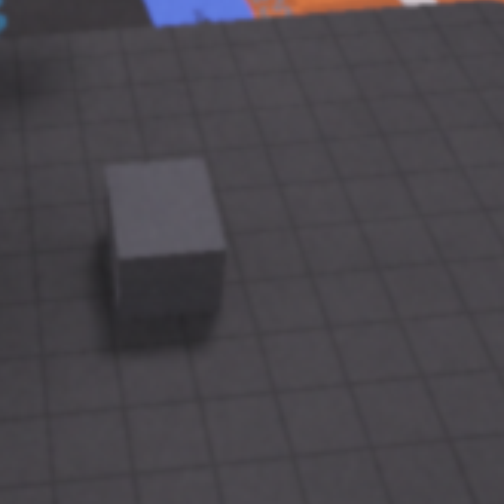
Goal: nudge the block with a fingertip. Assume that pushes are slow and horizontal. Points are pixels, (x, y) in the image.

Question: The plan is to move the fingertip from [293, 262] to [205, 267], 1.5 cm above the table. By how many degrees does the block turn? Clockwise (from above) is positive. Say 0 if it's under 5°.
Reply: 41
